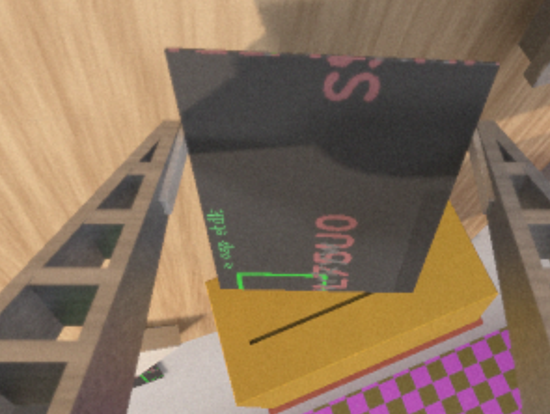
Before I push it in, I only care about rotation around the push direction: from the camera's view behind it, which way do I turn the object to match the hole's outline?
Counterclockwise
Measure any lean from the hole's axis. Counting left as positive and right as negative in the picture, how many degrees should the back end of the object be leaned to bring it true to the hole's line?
9°
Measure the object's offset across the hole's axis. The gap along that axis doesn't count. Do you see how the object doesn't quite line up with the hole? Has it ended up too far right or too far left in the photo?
It's ended up too far right.
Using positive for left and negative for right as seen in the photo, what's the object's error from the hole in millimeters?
-1.6 mm
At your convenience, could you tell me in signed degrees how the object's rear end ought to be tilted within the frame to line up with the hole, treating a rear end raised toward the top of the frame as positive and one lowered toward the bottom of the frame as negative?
-13°
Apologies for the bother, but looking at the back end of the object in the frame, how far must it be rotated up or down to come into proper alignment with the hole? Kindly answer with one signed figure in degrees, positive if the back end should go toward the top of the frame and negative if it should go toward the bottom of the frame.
-13°
